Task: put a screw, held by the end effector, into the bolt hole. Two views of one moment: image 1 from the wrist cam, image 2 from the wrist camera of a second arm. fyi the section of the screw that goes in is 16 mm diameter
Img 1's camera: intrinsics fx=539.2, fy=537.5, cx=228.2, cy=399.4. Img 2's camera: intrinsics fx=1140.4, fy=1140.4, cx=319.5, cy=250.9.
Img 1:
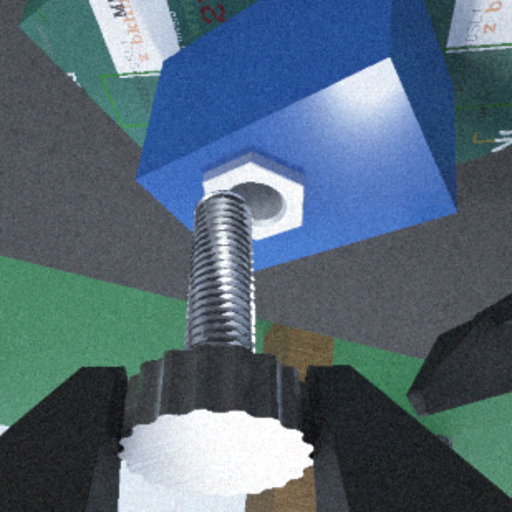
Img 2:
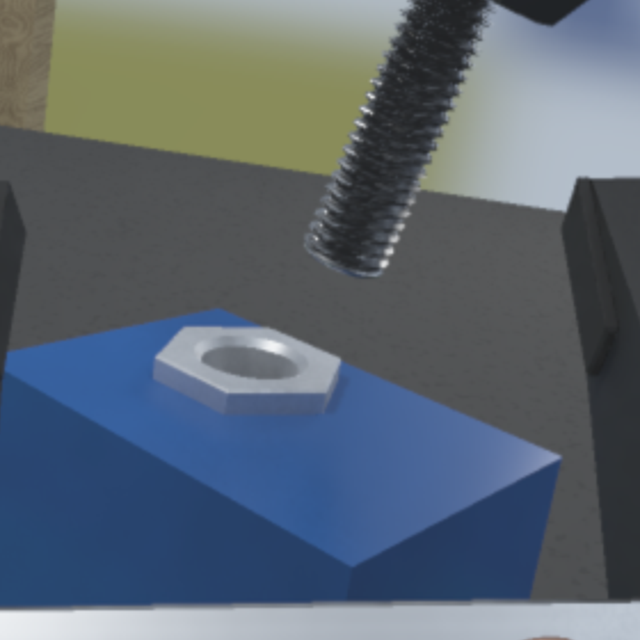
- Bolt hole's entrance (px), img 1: (254, 205)
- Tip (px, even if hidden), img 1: (223, 213)
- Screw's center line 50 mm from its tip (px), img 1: (219, 363)
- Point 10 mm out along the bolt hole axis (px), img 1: (250, 232)
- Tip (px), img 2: (341, 260)
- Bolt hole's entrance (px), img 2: (251, 356)
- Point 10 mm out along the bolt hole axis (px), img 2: (259, 303)
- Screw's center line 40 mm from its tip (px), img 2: (429, 55)
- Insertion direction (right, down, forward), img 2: [-0.15, 0.95, 0.26]
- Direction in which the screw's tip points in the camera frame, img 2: [-0.37, 0.88, 0.29]
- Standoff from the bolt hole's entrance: 0.017 m
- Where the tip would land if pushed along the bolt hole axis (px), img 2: (327, 346)
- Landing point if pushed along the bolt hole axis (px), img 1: (231, 164)

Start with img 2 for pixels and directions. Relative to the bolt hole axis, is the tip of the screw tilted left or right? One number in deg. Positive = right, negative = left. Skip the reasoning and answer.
-13.2

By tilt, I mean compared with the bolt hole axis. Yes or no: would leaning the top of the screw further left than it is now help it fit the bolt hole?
yes

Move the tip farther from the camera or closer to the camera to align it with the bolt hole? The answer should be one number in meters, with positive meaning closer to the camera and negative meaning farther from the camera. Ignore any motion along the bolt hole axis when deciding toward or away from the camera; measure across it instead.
0.011

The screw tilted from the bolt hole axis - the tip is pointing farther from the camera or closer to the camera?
Farther
